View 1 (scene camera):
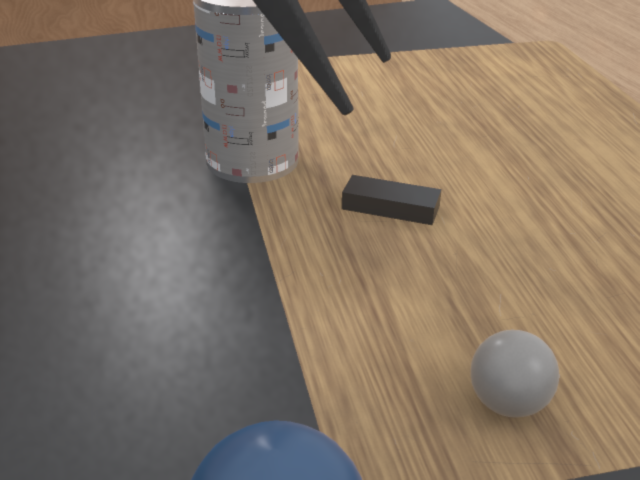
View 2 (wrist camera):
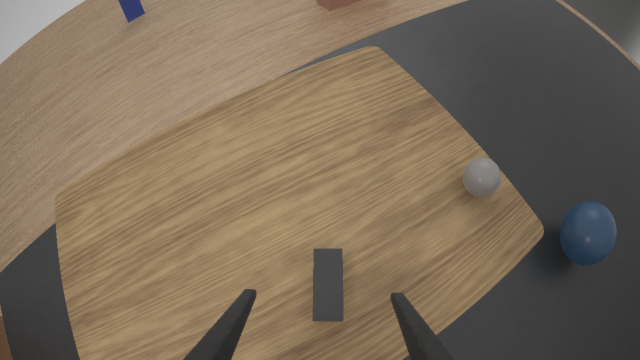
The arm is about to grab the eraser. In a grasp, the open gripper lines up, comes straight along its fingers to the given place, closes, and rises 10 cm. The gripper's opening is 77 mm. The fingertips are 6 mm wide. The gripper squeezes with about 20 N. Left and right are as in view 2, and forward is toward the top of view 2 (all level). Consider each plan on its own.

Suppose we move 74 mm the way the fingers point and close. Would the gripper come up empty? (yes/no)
yes

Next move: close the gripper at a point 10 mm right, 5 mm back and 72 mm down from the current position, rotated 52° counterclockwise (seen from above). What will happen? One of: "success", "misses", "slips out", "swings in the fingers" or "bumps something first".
slips out

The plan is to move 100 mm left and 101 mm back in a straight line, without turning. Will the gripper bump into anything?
Yes.
